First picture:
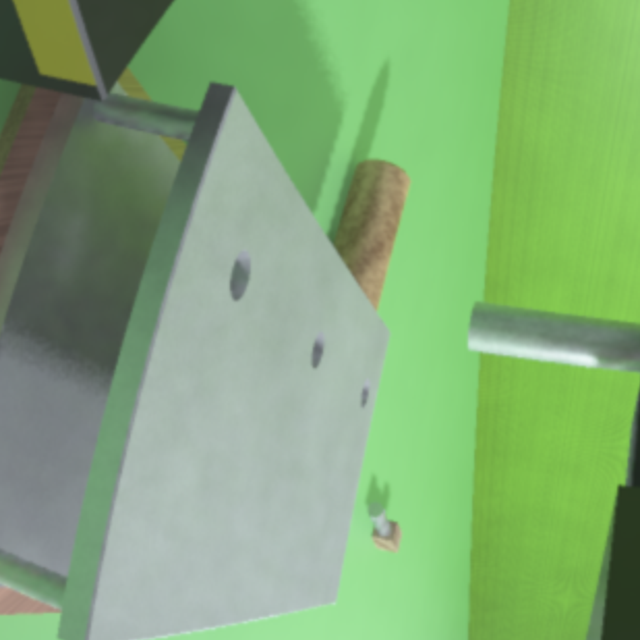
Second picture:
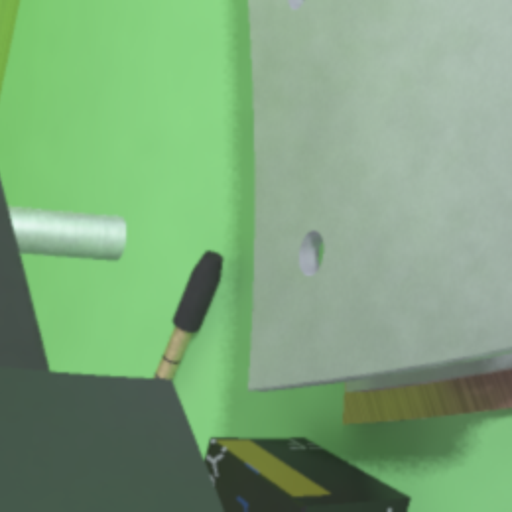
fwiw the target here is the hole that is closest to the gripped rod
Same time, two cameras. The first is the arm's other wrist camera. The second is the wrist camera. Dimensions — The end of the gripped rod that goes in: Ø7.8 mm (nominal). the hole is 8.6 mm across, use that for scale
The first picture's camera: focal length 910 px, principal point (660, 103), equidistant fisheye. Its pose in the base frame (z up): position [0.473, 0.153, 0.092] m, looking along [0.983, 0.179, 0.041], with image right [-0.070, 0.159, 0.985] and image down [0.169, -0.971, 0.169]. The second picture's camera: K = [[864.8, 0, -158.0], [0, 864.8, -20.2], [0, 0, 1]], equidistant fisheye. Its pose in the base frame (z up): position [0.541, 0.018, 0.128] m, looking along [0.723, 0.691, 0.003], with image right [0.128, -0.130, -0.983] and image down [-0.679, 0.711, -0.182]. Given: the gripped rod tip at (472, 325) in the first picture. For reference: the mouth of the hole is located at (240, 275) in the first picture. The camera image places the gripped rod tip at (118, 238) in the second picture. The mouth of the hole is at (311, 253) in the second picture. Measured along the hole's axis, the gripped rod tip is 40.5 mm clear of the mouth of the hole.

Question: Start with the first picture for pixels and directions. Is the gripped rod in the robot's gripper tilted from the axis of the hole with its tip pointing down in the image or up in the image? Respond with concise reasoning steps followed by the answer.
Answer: Tip at (472, 325)
20 mm back along its center line: (598, 342)
If it were straight, that would be at (597, 347)
The difference has a component of 4.8 px up in the image
At about 6.31 px/mm, that's 4.8 / 6.31 = 0.8 mm
Its rear end leans asin(0.8 / 20) = 2° that way, so its tip points down in the image
Final answer: down
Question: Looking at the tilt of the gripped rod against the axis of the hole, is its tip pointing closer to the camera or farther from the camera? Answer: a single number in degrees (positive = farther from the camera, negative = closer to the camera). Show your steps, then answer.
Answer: If it were straight, the gripped rod would be seen about 83° from end-on
It's seen about 81° from end-on
Its rear end leans 83 - 81 = 2° closer to the camera, so its tip points farther from the camera
Final answer: +2
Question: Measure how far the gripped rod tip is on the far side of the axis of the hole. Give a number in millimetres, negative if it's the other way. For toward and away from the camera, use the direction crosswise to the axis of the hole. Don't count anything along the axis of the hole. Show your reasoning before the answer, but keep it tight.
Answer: The first picture: tip at (472, 325), hole at (240, 275)
The second picture: tip at (118, 238), hole at (311, 253)
Let g be the gap along the axis, d the offset away from the first picture's camera, and s the offset downward in the first picture
s ≈ -0.1 mm
In the first picture it looks 37.2 mm out along the axis: 0.93 g + 0.37 d = 37.2
In the second picture it looks 1.0 mm across the axis (down is positive): -0.89 d - 0.46 s = 1.0
Solving: g = 40.4 mm, d = -1.1 mm
Final answer: -1.1
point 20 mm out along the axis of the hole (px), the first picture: (351, 301)
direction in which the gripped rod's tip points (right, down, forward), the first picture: [-0.99, -0.12, -0.02]
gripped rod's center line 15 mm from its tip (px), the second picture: (35, 231)
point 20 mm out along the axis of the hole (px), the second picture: (221, 244)
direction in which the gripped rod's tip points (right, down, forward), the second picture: [0.99, 0.13, -0.01]
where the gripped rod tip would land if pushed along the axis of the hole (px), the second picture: (311, 258)
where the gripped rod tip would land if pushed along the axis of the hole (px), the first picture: (238, 274)
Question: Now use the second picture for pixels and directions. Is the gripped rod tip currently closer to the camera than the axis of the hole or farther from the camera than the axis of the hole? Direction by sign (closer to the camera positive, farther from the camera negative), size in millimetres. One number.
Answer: +0.4
